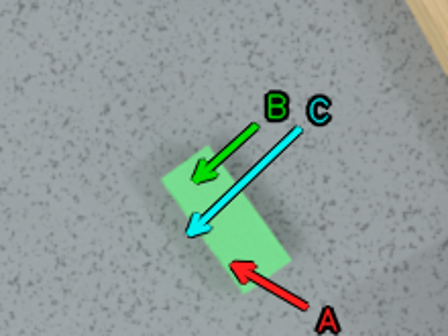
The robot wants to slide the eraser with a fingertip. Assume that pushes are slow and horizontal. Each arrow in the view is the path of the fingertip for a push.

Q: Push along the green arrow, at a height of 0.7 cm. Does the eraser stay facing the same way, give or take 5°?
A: No.
